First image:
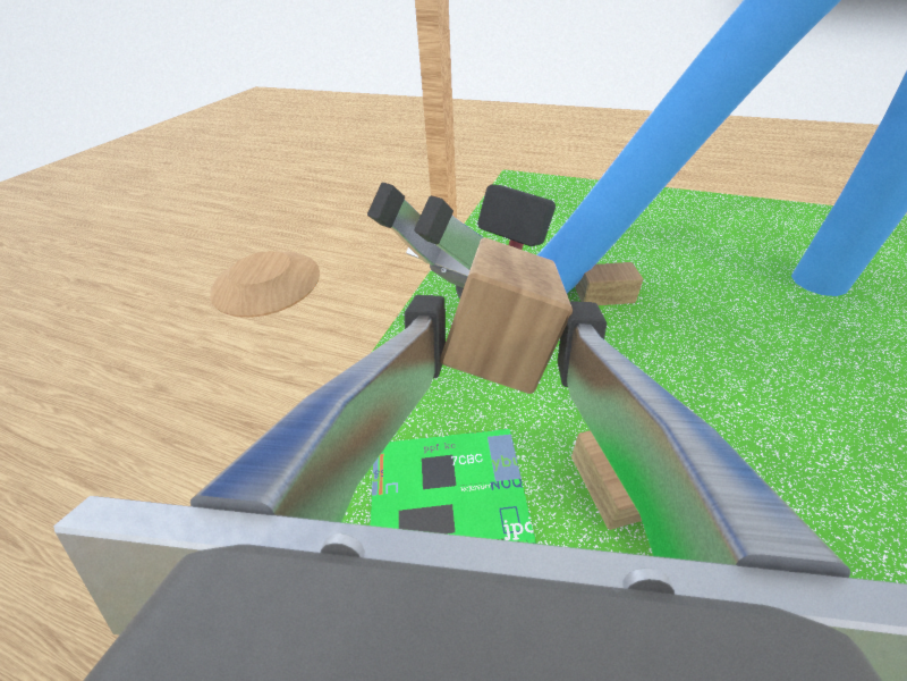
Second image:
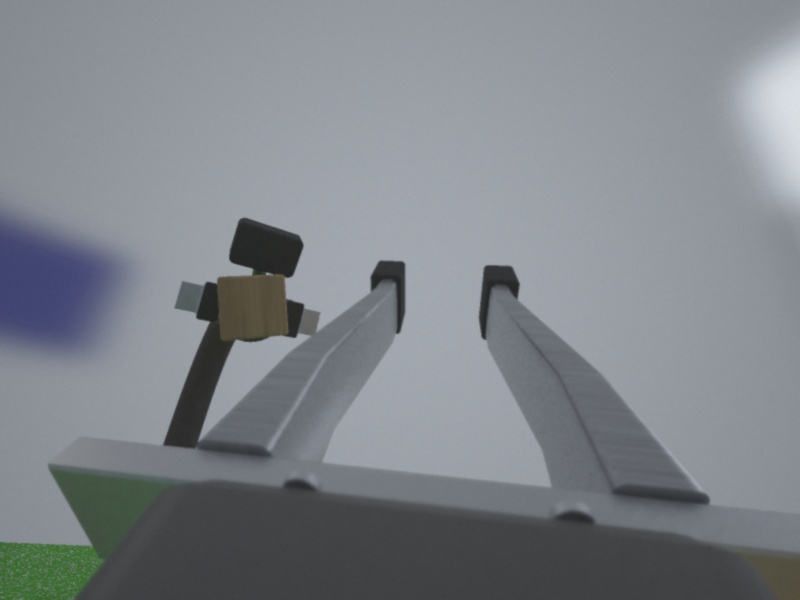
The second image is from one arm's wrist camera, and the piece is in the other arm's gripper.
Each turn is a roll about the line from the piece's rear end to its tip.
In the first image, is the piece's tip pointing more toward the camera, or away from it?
Away
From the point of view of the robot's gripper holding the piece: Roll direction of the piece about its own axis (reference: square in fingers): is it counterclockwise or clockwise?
Clockwise
